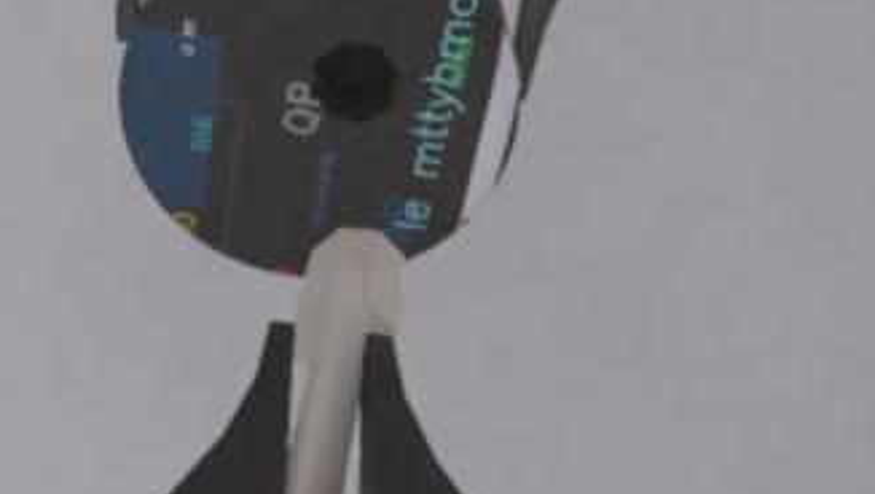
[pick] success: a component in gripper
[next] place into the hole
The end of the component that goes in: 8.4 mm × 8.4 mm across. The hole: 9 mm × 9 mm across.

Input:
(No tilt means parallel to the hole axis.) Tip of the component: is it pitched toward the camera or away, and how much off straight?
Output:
Away, 4°
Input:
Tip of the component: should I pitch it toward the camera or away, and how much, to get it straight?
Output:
Toward, 4°
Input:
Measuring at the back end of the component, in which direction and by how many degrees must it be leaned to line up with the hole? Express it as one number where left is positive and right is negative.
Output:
-6°
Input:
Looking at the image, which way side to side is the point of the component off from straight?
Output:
Right
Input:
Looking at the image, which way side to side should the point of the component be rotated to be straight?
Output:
Left
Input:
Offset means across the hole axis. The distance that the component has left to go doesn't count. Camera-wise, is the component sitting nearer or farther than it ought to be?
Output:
farther
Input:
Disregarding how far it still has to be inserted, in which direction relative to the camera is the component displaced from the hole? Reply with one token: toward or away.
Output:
away
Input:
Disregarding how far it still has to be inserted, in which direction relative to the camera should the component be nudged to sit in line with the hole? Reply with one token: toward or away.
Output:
toward
